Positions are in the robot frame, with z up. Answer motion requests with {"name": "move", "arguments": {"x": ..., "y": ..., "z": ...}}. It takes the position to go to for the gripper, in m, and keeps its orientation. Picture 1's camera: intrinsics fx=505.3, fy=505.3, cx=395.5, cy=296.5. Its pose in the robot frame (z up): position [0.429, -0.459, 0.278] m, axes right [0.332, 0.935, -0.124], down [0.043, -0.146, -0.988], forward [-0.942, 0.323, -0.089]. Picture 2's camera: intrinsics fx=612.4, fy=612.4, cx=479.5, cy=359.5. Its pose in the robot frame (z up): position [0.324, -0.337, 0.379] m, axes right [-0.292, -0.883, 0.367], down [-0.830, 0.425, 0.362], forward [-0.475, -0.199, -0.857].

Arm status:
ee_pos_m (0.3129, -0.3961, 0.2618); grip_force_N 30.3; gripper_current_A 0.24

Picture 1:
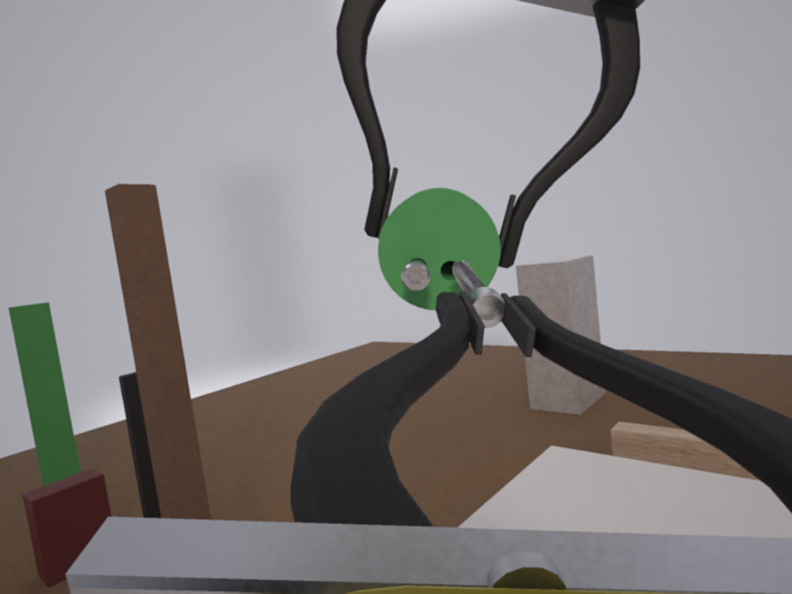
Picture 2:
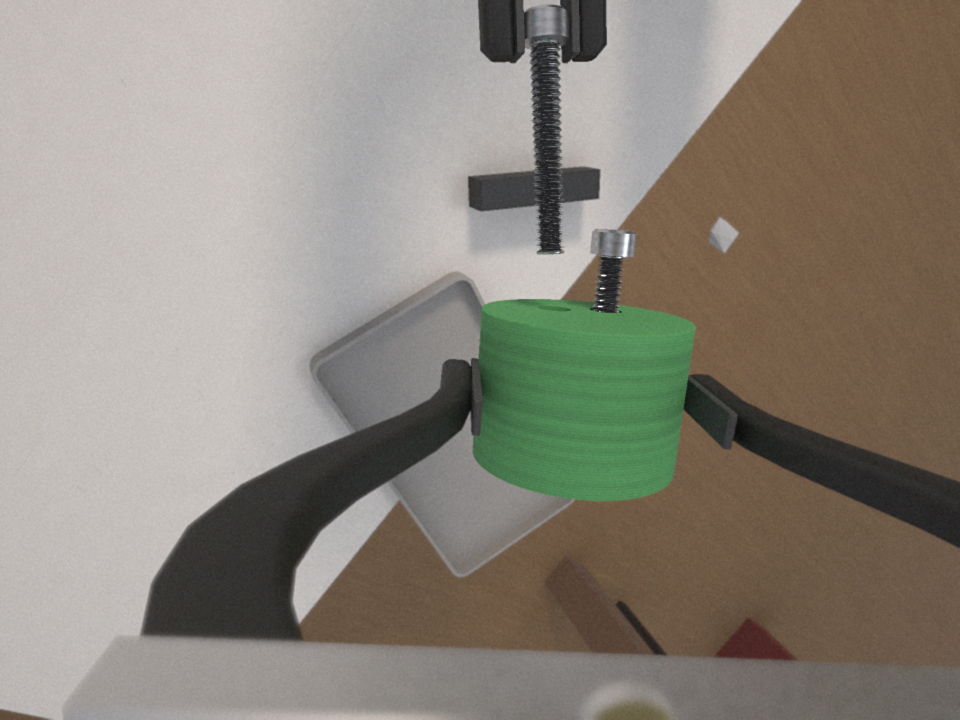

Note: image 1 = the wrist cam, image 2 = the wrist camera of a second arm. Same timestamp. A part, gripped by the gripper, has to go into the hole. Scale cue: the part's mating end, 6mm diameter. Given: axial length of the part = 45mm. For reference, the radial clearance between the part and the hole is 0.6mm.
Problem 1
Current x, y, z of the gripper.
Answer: (0.3129, -0.3961, 0.2618)

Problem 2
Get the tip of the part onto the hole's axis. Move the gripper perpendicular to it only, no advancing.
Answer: {"name": "move", "arguments": {"x": 0.3111, "y": -0.3991, "z": 0.2595}}
